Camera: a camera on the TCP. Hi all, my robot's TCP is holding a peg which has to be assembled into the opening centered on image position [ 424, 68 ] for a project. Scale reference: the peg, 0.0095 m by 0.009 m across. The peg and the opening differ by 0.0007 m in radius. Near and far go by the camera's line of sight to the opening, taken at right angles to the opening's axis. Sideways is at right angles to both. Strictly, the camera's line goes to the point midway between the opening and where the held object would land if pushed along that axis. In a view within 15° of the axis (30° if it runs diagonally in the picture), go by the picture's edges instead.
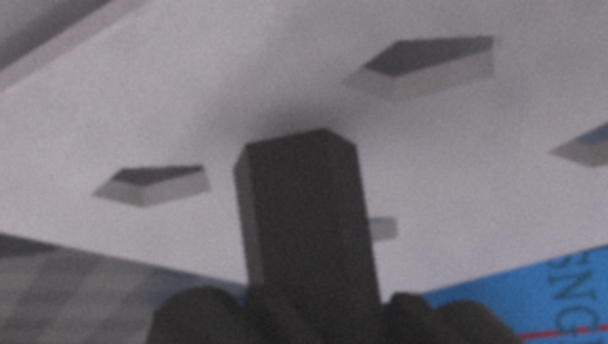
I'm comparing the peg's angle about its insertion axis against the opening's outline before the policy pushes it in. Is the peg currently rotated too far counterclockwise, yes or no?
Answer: Yes.
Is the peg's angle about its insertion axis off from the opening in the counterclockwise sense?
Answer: Yes.
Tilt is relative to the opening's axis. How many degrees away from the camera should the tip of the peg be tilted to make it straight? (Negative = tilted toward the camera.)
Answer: 3°
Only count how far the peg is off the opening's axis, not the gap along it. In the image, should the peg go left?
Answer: No
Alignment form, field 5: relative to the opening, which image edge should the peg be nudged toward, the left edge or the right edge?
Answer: Right edge
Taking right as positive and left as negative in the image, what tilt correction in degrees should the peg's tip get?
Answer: 2°
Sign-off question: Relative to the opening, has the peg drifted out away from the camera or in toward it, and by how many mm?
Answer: Out away from the camera, 6.9 mm
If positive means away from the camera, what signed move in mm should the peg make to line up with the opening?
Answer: -6.9 mm
